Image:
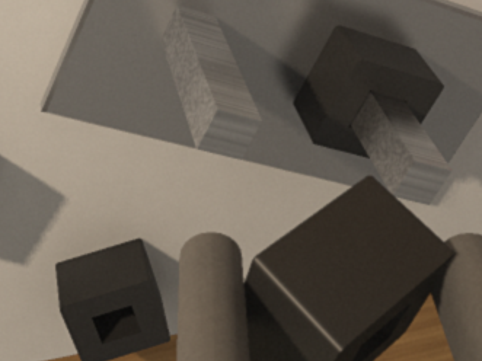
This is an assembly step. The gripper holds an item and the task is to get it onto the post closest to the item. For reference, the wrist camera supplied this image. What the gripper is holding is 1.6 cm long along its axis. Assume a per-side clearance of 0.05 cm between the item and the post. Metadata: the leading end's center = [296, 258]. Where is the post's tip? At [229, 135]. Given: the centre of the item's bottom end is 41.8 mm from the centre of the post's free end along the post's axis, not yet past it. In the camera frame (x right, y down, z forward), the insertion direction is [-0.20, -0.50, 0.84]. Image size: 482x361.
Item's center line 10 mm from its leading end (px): [346, 310]
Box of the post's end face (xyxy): [196, 109, 262, 159]
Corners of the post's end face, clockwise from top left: [217, 109], [262, 120], [240, 159], [196, 149]
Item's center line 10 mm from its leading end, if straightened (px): [317, 310]
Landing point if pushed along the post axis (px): [228, 95]
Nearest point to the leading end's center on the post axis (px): [294, 302]
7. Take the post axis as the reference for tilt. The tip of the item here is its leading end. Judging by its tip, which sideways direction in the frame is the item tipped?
Left
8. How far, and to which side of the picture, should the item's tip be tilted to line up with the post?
22° to the right
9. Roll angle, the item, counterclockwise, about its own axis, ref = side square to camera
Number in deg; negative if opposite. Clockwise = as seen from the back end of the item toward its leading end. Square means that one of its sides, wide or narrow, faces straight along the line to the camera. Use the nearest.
-31
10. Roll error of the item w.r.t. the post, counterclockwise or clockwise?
Counterclockwise
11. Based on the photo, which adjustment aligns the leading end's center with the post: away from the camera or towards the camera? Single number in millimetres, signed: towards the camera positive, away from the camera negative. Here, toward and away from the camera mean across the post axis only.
-9
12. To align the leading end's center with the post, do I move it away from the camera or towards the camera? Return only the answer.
Away
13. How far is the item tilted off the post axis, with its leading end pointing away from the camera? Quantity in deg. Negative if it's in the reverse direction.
-27
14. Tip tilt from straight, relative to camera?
27° toward the camera.
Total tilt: 34°
